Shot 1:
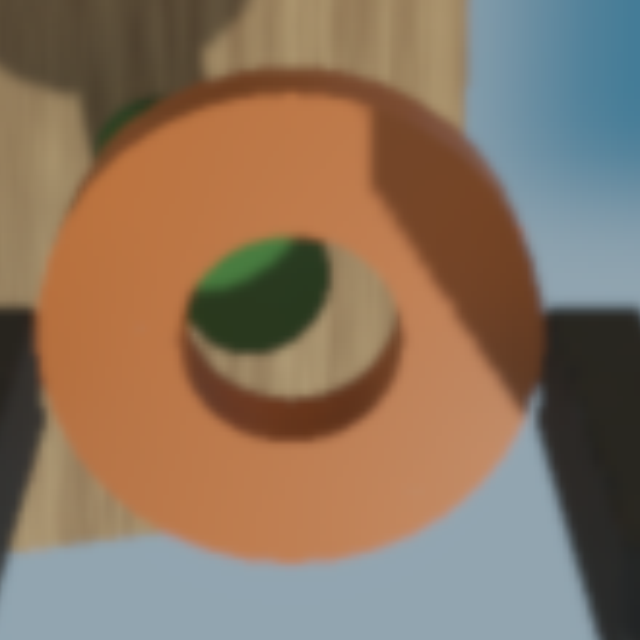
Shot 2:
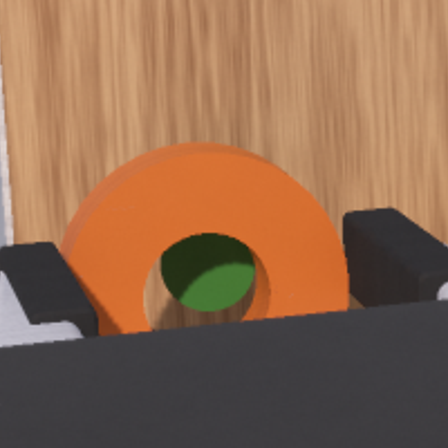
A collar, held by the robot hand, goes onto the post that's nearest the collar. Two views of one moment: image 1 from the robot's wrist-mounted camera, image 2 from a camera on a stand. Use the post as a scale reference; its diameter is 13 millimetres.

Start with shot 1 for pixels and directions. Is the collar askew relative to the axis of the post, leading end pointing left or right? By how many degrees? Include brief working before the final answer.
Leading end at (290, 300)
10 mm back along its center line: (290, 349)
If it were straight, that would be at (328, 343)
The difference has a component of 35.9 px left
At about 13.01 px/mm, that's 35.9 / 13.01 = 2.8 mm
Its rear end leans asin(2.8 / 10) = 16° that way, so its leading end points right
Answer: 16 degrees right
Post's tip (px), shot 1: (257, 282)
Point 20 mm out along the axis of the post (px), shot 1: (328, 369)
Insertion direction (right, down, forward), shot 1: [-0.28, -0.35, 0.90]
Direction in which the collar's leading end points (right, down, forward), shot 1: [0.00, -0.39, 0.92]
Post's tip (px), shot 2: (207, 265)
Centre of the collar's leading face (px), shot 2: (195, 281)
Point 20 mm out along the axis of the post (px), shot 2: (193, 306)
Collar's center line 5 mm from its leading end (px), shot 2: (202, 290)
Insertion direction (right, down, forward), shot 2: [0.07, -0.20, 0.98]
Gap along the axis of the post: 6.2 mm
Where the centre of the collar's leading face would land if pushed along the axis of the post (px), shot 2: (199, 269)
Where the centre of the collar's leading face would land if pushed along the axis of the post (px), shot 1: (269, 275)
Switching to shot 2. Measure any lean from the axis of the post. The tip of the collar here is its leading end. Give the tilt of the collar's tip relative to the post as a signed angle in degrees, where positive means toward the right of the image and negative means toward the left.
-14°
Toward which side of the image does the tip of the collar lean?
Left
